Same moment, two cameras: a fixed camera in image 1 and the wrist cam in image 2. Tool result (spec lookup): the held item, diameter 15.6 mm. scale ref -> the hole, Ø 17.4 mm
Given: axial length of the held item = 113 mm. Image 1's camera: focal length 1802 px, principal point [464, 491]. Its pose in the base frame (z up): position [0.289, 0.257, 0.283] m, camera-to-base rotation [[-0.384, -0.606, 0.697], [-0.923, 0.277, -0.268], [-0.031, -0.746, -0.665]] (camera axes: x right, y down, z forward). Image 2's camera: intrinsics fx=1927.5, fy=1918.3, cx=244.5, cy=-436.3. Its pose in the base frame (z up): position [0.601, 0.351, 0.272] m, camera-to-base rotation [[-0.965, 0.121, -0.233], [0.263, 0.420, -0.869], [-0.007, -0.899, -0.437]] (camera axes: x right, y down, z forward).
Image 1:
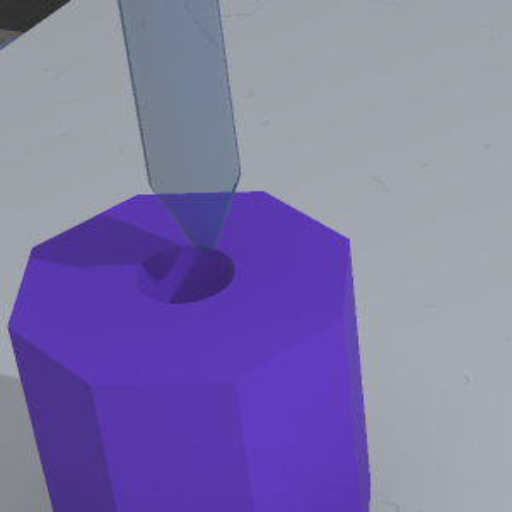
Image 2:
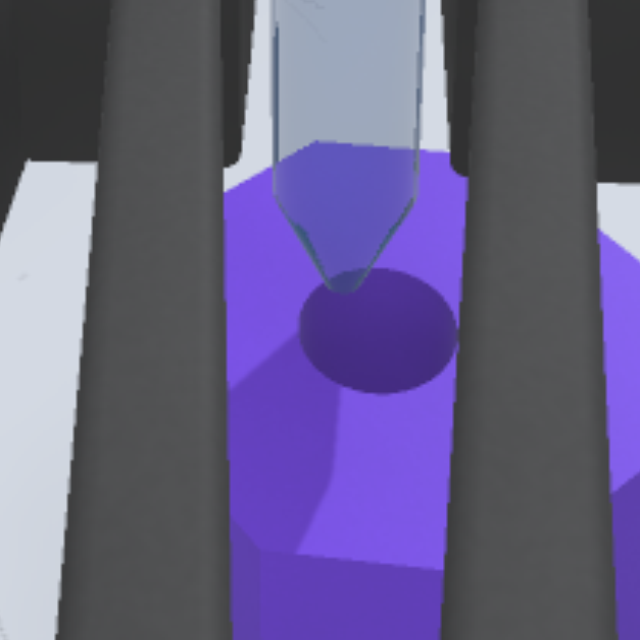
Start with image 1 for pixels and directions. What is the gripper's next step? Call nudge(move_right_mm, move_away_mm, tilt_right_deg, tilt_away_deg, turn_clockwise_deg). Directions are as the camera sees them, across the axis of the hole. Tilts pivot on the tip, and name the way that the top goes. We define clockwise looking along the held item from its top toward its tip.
nudge(-4.2, -3.4, 0, 0, 0)
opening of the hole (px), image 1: [184, 274]
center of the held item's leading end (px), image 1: [205, 245]
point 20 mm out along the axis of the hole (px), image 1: [168, 174]
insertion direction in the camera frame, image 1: [0.03, 0.75, 0.67]
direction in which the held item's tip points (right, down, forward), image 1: [0.03, 0.75, 0.67]
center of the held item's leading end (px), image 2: [342, 280]
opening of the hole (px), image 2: [377, 328]
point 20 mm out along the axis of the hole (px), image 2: [382, 190]
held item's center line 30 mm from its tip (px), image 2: [347, 67]
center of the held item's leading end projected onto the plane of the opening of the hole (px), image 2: [342, 300]
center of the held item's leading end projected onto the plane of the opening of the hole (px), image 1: [207, 260]
